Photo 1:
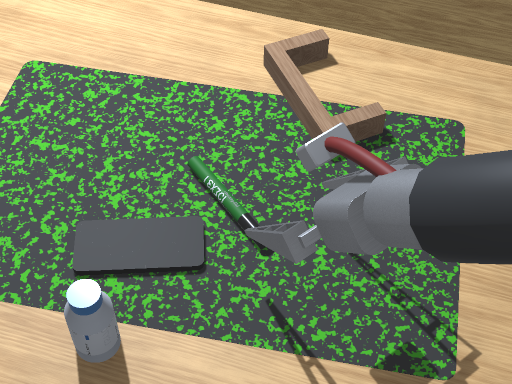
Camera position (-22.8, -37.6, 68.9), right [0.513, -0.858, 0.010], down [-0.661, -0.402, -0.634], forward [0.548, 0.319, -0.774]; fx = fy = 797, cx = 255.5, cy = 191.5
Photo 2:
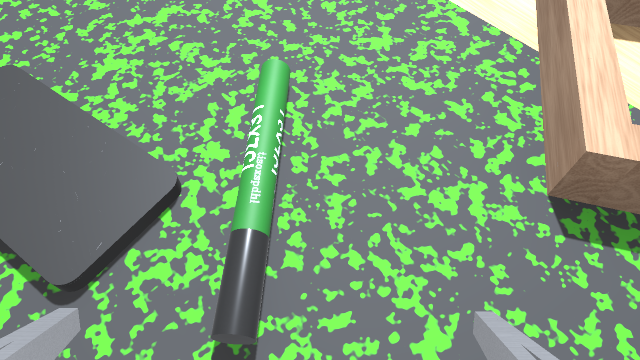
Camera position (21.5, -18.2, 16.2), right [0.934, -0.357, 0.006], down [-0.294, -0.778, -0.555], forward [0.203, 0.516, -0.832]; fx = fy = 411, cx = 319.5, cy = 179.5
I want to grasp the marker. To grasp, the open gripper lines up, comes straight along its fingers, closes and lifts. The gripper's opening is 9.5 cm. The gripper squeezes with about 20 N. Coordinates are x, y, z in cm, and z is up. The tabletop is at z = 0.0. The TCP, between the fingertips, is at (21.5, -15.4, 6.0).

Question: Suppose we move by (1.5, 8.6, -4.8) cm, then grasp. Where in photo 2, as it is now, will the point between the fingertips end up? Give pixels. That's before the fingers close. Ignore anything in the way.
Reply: (260, 155)

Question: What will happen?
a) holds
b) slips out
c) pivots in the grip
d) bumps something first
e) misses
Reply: a

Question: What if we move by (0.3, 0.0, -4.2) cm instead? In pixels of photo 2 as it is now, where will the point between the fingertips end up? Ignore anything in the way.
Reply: (295, 351)

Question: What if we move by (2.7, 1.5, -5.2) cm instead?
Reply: (342, 293)

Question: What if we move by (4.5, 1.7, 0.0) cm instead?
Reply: (410, 205)

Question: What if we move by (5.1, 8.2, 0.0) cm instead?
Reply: (341, 58)

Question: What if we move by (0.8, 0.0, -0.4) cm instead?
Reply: (309, 312)

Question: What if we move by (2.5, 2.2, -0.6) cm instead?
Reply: (335, 222)
